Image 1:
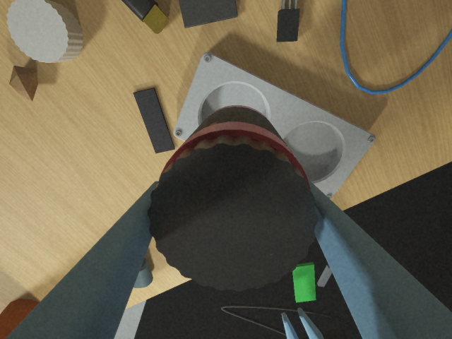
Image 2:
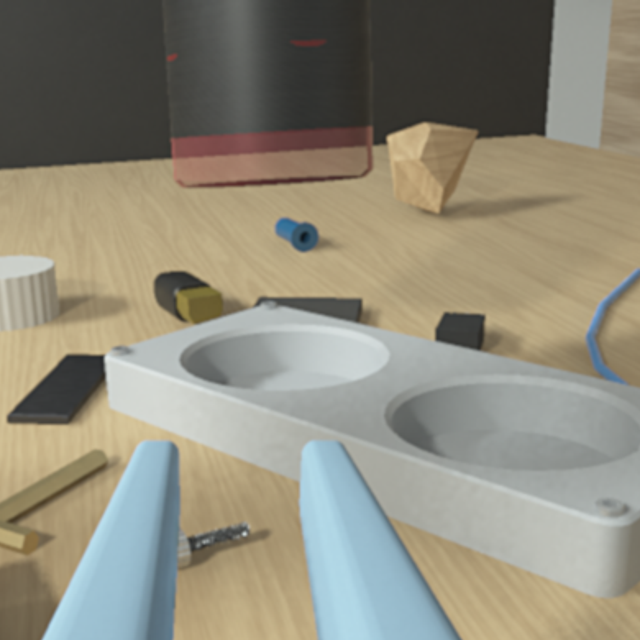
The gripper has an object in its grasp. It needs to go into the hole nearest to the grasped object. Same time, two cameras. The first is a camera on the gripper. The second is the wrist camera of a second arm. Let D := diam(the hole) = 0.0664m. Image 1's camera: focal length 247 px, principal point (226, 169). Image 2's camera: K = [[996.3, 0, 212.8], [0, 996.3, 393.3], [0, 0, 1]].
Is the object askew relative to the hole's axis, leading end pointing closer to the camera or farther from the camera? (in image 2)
Closer
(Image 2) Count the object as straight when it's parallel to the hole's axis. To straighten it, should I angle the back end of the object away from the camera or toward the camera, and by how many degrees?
Toward the camera, 6 degrees
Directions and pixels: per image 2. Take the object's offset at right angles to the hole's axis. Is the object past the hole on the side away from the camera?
No
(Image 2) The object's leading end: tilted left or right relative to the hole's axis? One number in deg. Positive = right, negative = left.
+1
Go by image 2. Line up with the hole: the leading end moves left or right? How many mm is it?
2.0 mm right
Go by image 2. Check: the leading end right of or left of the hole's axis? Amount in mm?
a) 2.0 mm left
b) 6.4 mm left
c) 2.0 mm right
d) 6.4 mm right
a
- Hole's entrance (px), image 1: (234, 119)
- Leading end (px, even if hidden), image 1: (236, 146)
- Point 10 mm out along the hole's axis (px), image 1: (234, 122)
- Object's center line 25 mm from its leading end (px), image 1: (235, 155)
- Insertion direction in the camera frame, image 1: [0.00, -0.43, 0.90]
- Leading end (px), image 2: (273, 181)
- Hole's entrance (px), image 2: (283, 354)
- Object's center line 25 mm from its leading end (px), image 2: (269, 97)
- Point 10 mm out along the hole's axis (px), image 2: (282, 325)
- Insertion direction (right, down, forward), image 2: [0.04, 0.94, 0.35]
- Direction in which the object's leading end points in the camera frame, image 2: [0.06, 0.97, 0.24]
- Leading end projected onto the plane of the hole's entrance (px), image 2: (277, 359)
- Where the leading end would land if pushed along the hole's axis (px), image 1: (234, 125)
